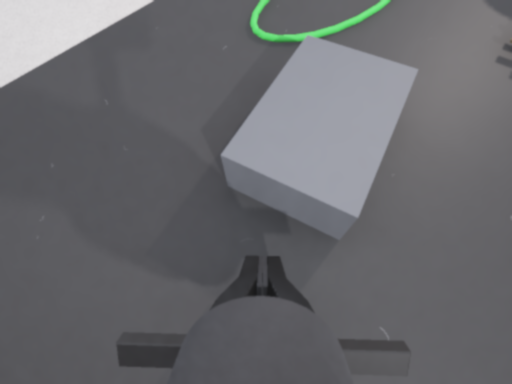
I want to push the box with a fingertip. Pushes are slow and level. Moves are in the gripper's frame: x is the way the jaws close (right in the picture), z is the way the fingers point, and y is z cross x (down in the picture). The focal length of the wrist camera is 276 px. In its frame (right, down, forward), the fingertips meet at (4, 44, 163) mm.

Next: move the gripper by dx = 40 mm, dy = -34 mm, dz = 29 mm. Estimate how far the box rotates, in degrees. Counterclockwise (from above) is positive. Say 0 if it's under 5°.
10
